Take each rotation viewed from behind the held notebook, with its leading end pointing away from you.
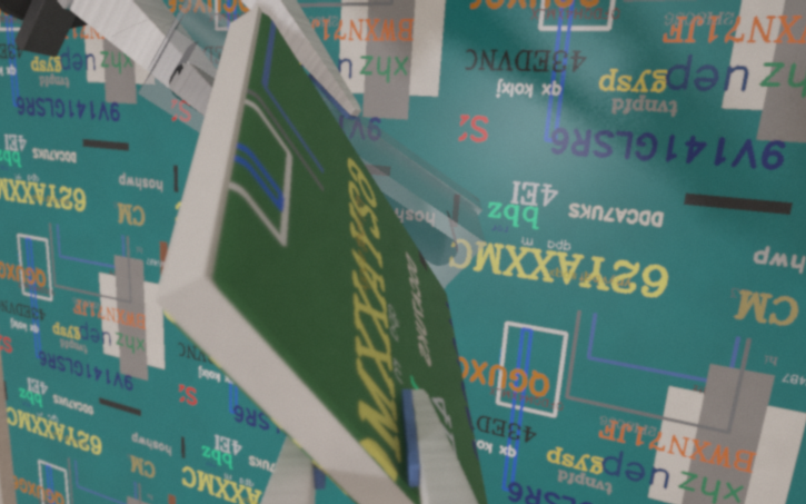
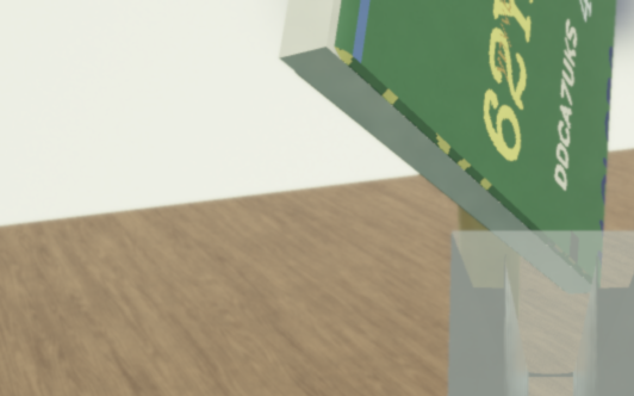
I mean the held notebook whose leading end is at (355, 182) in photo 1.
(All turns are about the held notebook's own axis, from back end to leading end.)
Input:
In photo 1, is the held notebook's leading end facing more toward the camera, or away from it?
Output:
away

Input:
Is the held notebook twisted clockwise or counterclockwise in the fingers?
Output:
counterclockwise

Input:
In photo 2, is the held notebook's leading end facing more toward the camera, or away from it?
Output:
toward
